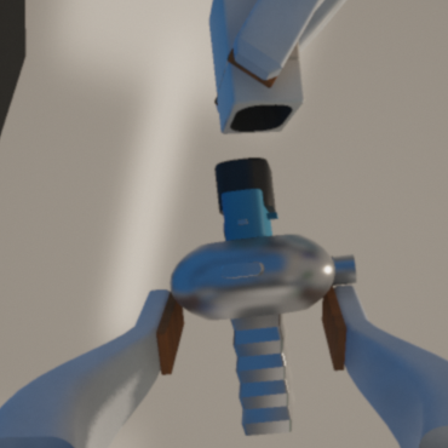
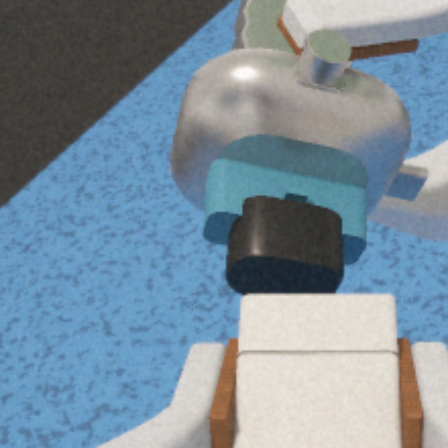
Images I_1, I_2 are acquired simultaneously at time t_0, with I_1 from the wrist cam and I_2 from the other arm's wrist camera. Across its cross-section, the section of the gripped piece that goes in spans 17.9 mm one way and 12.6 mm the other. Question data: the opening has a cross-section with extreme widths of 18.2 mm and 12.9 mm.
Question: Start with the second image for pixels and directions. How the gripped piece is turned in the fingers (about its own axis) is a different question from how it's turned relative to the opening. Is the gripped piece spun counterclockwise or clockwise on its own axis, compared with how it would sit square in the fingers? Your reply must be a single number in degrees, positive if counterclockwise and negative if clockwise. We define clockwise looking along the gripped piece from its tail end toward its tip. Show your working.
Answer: Across its tip, its midline runs from (229, 272) to (337, 290)
Square in the fingers, that would run from (228, 275) to (338, 287)
So it's rolled about 6° counterclockwise
So: 6
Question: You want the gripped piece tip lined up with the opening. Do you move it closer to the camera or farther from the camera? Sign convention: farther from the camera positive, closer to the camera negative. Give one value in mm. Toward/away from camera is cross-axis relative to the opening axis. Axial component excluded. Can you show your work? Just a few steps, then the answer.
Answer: The second image: tip at (284, 281), opening at (319, 321)
The first image: tip at (243, 167), opening at (260, 119)
Let g be the gap along the axis, d the offset away from the second image's camera, and s the offset to the right in the second image
s ≈ -5.3 mm
In the second image it looks 6.1 mm out along the axis: 0.87 g - 0.5 d - 0.01 s = 6.1
In the first image it looks -5.2 mm across the axis (right is positive): -0.98 d + 0.2 s = -5.2
Solving: g = 9.4 mm, d = 4.2 mm
So: -4.2
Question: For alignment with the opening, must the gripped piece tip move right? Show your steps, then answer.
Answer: Tip at (284, 281), opening at (319, 321)
Gap along the axis ≈ 9.5 mm
Pushed straight in, it lands at (282, 335)
Its miss has a component of 36.2 px left
Scale that way ≈ 6.88 px/mm
Offset = 36.2 / 6.88 = 5.3 mm
So: Yes
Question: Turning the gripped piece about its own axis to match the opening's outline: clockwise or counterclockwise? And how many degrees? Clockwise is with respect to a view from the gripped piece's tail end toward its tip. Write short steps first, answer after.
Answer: Across its tip, its midline runs from (229, 272) to (337, 290)
Matched to the opening, that would run from (228, 281) to (339, 281)
So it's rolled about 18° counterclockwise
So: 18 degrees clockwise
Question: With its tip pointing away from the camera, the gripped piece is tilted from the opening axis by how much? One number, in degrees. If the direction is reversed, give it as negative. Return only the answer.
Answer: 0
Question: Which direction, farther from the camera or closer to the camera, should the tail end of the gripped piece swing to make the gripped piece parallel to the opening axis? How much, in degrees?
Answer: 0 degrees
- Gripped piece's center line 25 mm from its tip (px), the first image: (255, 271)
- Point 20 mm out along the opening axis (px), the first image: (269, 205)
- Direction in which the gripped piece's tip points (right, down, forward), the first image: [-0.11, -0.99, 0.00]
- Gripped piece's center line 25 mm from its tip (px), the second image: (288, 157)
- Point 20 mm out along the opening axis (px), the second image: (319, 210)
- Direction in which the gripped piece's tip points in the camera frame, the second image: [0.01, 0.86, -0.52]
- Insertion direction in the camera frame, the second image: [0.01, 0.86, -0.52]
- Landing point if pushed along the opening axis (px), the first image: (239, 127)
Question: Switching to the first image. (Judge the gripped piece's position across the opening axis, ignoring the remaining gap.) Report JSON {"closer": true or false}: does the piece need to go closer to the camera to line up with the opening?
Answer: {"closer": true}
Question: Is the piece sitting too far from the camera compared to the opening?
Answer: Yes
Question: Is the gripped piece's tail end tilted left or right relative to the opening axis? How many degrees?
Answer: 0 degrees
